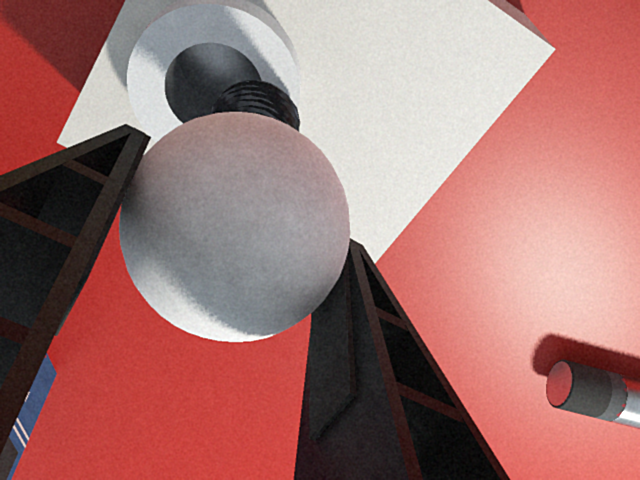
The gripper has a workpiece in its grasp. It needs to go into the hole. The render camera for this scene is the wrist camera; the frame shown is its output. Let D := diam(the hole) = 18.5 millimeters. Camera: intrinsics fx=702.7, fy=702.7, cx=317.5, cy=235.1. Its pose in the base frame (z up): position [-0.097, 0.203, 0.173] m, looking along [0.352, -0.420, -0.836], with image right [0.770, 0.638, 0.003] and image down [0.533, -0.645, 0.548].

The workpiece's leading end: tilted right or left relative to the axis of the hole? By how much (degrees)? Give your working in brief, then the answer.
Leading end at [255, 120]
50 mm back along its center line: [227, 281]
If it were straight, that would be at [228, 278]
The difference has a component of 0.3 px left
At about 7.76 px/mm, that's 0.3 / 7.76 = 0.0 mm
Its rear end leans asin(0.0 / 50) = 0° that way
=> 0°

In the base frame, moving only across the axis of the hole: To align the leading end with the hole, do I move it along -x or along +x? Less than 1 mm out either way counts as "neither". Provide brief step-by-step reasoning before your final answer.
Move right ≈ -8.8 mm, along [0.92, 0.40, 0.00]
Move to the far side ≈ -2.7 mm, along [0.40, -0.92, 0.00]
x: -8.8 × 0.92 + -2.7 × 0.4 = -9.2 mm
=> -x

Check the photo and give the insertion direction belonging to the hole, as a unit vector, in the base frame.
[0.00, 0.00, -1.00]

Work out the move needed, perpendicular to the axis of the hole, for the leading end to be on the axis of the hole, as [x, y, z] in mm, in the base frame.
[-9.1, -1.0, 0.0]

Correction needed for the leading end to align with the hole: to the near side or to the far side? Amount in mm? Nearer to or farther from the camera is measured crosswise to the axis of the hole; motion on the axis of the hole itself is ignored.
near side, 2.7 mm

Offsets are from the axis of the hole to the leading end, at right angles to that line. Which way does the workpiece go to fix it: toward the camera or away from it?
Toward the camera, 2.7 mm.

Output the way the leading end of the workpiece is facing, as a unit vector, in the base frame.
[0.00, 0.01, -1.00]

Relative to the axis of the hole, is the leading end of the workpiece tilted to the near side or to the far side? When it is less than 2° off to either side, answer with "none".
none

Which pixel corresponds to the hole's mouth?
[214, 91]

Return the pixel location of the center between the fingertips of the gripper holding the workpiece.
[236, 210]

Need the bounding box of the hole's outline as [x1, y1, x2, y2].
[164, 42, 263, 136]

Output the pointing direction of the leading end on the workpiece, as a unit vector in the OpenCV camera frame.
[0.00, -0.56, 0.83]

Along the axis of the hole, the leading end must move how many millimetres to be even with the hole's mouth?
1.7 mm

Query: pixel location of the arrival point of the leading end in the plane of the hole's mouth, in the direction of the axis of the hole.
[256, 116]
